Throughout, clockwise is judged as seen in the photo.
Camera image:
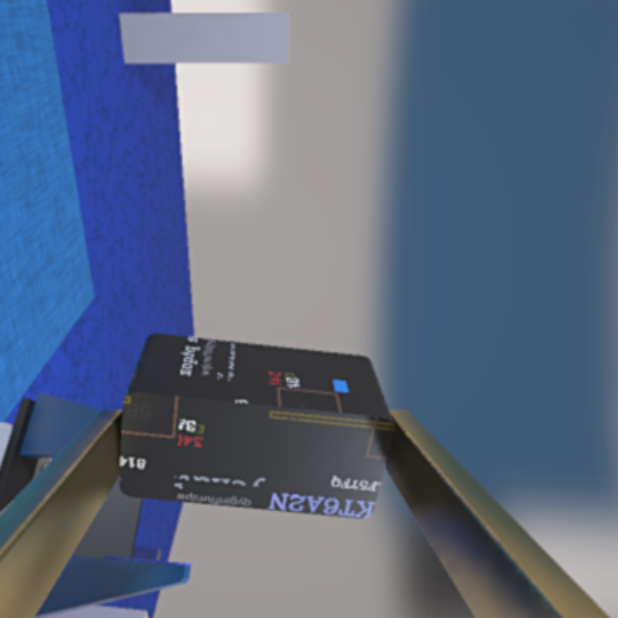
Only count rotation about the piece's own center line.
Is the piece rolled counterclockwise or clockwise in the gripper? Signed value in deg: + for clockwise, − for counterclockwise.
7
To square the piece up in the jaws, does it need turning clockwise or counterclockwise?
Counterclockwise
